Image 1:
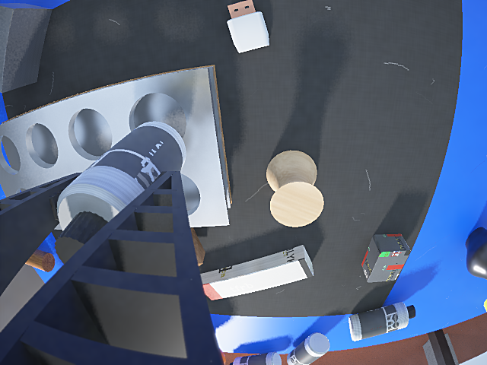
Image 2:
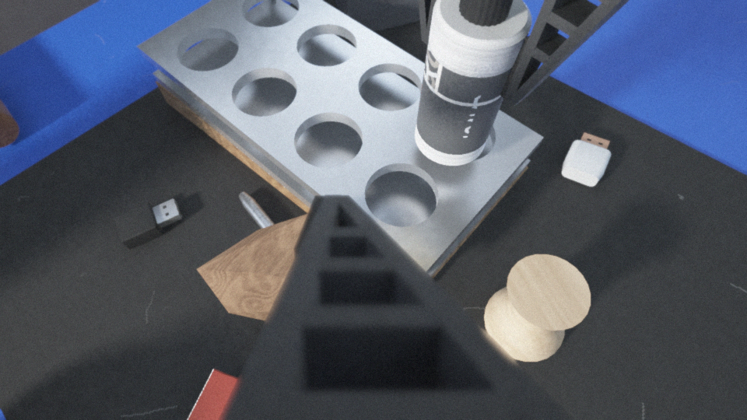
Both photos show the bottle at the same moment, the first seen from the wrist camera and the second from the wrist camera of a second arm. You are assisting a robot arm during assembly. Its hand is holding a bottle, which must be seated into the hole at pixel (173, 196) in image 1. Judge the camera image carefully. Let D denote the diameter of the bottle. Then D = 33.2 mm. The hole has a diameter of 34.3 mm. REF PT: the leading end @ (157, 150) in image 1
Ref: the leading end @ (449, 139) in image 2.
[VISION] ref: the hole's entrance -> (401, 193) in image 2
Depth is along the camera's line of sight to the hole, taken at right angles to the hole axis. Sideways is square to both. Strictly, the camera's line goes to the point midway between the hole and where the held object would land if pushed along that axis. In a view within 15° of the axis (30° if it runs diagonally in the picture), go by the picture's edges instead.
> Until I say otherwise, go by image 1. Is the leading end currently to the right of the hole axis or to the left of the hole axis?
left

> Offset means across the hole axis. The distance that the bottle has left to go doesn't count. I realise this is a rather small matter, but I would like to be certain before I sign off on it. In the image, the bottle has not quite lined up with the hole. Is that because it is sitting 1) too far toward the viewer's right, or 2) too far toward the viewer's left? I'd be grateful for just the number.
2

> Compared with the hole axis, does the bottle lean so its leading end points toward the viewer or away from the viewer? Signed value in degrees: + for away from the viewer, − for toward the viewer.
0

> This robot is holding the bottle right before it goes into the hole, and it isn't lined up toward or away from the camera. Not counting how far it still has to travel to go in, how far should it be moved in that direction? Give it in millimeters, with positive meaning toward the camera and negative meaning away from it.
-26.2 mm
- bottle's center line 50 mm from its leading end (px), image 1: (118, 199)
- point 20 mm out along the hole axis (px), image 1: (165, 214)
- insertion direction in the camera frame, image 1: [0.00, -0.48, 0.88]
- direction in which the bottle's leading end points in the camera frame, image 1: [0.00, -0.48, 0.88]
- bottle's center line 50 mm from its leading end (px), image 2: (471, 55)
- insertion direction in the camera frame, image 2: [-0.01, 0.46, 0.89]
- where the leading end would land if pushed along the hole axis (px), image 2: (446, 149)
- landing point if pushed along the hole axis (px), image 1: (161, 144)
